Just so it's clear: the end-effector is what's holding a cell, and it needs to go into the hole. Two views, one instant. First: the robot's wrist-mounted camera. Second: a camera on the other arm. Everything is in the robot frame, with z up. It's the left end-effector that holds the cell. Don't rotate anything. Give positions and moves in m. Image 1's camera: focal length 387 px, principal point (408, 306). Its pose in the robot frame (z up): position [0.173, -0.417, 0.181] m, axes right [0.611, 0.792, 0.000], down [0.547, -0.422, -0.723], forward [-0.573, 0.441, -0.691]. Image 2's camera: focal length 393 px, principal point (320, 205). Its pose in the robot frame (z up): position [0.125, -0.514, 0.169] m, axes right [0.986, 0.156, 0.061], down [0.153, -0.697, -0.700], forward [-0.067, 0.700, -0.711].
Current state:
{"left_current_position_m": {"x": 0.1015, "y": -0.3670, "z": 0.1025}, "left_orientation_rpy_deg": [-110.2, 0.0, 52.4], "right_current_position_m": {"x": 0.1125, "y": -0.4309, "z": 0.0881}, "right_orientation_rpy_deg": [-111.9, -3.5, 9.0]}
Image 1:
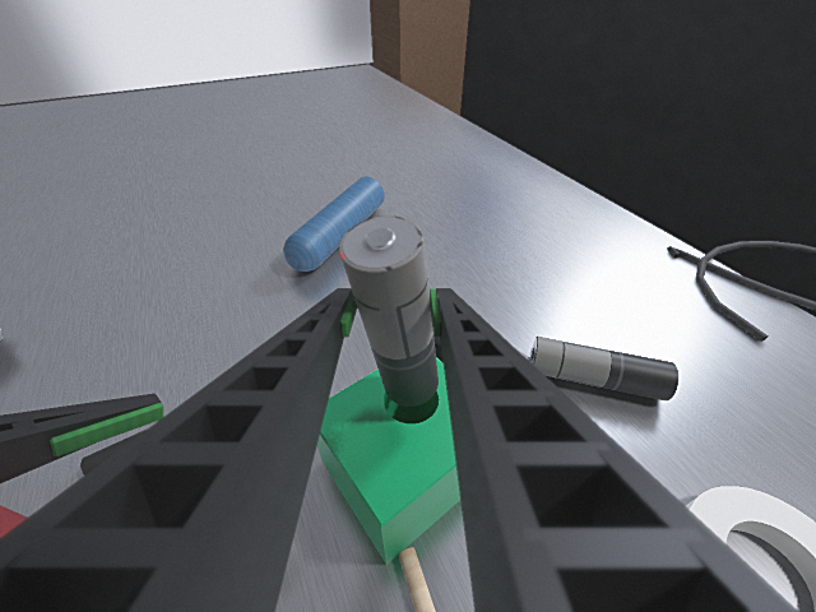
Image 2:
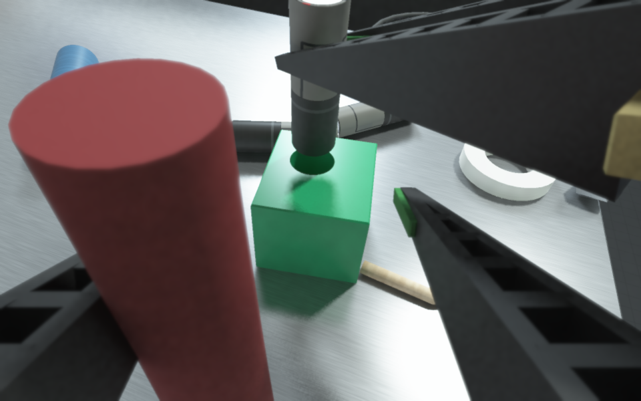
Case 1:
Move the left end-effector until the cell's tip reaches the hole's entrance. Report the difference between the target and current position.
{"x": 0.0000, "y": 0.0000, "z": -0.0118}

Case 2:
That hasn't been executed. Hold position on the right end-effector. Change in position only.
{"x": 0.0000, "y": 0.0000, "z": 0.0000}
